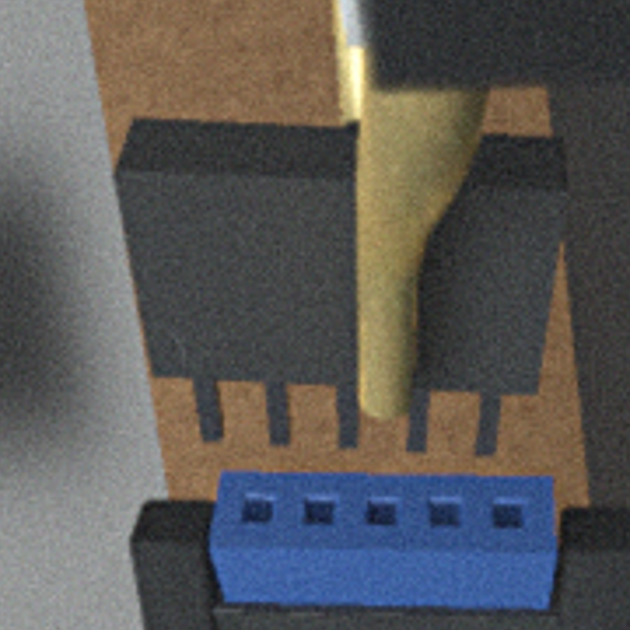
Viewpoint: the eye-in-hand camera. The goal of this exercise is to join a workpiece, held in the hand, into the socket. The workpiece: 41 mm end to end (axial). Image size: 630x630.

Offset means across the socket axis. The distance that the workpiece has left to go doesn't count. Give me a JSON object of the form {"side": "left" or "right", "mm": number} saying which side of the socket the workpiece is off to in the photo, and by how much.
{"side": "left", "mm": 3.5}
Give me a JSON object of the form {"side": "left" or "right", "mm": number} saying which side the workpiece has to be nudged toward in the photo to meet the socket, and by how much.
{"side": "right", "mm": 3.5}
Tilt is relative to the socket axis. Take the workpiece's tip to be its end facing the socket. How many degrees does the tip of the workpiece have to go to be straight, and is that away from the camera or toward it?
6°, away from the camera
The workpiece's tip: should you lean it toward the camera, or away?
away
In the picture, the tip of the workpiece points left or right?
left
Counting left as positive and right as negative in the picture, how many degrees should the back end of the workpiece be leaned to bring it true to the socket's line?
3°
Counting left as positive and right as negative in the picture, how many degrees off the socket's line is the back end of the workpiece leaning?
-3°
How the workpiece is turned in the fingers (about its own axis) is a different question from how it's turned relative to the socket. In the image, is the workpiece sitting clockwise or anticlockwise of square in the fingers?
clockwise
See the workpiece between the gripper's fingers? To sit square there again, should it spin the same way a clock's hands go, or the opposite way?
It should spin the opposite way to a clock's hands, by 9°.
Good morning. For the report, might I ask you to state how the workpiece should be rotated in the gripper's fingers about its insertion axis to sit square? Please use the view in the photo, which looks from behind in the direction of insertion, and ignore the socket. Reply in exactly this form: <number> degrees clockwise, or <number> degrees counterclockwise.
9 degrees counterclockwise
